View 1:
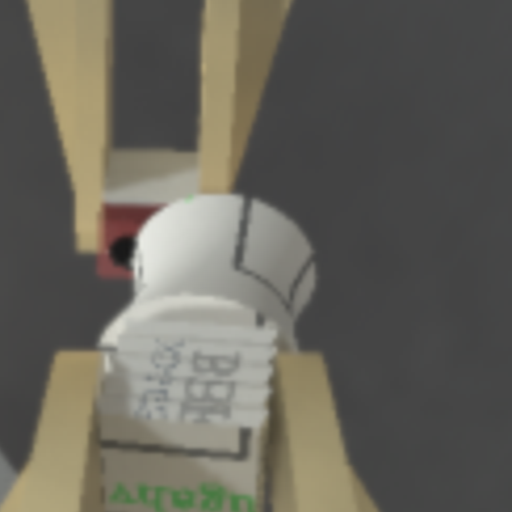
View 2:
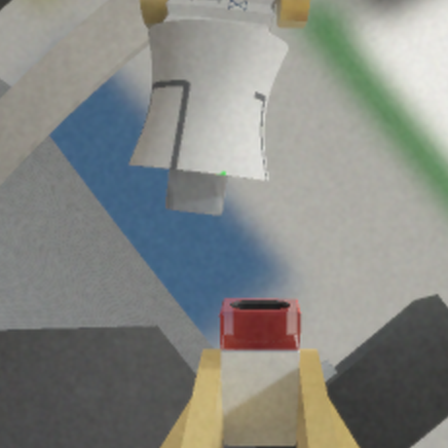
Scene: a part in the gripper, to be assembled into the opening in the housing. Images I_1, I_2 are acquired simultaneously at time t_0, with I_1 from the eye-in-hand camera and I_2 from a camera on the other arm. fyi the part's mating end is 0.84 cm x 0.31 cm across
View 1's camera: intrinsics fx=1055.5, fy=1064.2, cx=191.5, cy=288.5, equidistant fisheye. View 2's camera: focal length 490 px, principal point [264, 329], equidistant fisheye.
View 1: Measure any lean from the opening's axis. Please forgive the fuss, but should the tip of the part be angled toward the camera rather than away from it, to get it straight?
No
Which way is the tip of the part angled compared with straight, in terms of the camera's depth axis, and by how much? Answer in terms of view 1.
Toward the camera, 3.2°
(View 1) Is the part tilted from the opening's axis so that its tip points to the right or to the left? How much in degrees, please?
Right, 8.0 deg
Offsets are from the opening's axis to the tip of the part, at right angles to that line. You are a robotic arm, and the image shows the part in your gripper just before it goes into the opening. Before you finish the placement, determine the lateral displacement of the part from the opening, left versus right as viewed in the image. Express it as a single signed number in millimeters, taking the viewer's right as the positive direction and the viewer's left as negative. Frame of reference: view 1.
+10.0 mm
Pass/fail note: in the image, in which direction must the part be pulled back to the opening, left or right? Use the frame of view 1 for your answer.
Left
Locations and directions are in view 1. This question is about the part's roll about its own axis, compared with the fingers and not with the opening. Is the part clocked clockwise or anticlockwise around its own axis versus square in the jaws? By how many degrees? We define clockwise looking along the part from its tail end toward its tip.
Anticlockwise, 0.2 deg
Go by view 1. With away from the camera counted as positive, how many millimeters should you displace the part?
10.4 mm
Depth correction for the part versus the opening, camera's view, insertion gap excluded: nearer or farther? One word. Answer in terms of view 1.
farther
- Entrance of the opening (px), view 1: [148, 253]
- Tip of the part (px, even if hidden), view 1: [229, 242]
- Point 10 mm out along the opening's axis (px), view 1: [145, 289]
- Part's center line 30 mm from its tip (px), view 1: [193, 407]
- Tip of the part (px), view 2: [193, 211]
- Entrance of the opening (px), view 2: [260, 304]
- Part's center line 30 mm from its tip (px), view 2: [222, 12]
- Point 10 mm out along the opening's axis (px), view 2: [260, 247]
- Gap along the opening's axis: 17.5 mm
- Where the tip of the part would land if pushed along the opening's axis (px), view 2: [197, 325]
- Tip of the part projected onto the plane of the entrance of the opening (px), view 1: [224, 181]
